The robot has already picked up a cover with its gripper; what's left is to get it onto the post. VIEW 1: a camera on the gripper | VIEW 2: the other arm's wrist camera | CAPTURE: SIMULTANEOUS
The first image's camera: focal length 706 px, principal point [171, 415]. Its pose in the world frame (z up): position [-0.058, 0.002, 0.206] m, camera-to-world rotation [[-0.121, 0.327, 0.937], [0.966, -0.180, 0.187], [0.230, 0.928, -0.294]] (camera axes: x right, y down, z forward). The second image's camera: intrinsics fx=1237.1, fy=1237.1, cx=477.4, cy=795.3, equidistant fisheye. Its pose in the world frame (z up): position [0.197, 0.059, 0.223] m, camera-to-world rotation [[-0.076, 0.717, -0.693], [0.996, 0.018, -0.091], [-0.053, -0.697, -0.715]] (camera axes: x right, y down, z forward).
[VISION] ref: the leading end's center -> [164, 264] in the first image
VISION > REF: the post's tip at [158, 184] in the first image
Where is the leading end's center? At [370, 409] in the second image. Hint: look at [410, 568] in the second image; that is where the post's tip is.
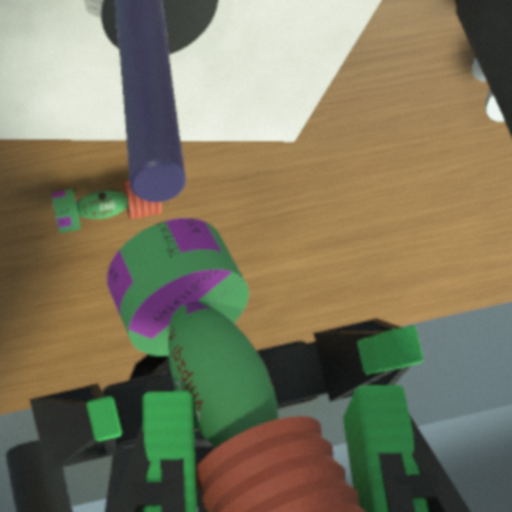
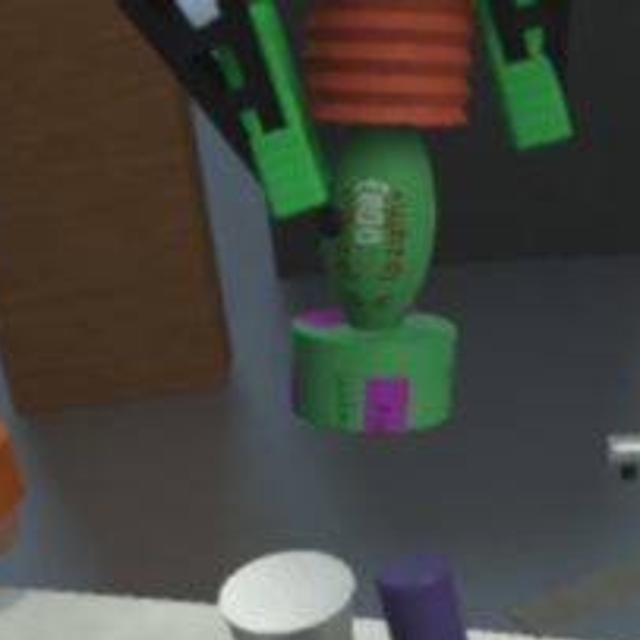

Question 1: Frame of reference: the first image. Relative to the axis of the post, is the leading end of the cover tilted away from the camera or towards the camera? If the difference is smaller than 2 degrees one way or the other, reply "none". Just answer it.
none

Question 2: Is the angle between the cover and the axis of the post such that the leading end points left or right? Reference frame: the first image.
left

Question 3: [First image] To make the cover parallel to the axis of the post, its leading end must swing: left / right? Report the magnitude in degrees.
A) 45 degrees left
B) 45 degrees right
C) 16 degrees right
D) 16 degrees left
C

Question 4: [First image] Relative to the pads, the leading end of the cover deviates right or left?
left

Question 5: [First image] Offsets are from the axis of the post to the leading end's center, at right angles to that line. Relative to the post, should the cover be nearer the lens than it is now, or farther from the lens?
Farther

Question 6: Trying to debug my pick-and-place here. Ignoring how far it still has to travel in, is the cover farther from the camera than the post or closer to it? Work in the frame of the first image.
Closer
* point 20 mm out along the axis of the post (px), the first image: [166, 265]
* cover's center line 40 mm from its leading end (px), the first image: [257, 456]
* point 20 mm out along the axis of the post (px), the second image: [377, 437]
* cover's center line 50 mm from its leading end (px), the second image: [388, 39]
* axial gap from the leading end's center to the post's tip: 22.9 mm
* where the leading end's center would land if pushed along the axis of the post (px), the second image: [408, 556]
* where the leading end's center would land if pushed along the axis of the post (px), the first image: [154, 168]
